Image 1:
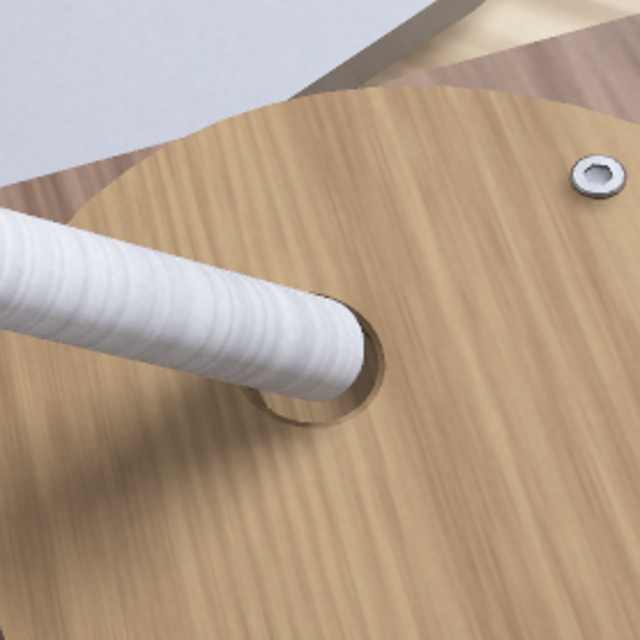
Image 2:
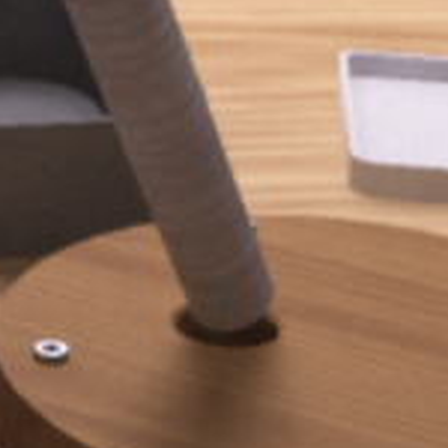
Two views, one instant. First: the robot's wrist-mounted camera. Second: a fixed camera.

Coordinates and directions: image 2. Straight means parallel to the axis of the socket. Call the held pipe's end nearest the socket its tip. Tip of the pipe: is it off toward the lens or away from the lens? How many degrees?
Away from the lens, 25°

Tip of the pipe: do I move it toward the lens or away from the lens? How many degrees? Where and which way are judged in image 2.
Toward the lens, 25°

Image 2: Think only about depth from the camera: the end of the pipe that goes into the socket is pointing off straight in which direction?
Away from the camera

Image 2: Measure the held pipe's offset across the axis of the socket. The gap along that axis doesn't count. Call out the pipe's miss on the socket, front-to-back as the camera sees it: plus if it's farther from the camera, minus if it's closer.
+1.7 mm

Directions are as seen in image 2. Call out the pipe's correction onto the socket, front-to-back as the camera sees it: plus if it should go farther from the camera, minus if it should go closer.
-1.7 mm

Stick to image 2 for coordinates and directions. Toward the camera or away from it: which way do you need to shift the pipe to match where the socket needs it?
Toward

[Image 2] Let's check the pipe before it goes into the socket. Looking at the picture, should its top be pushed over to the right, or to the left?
Right
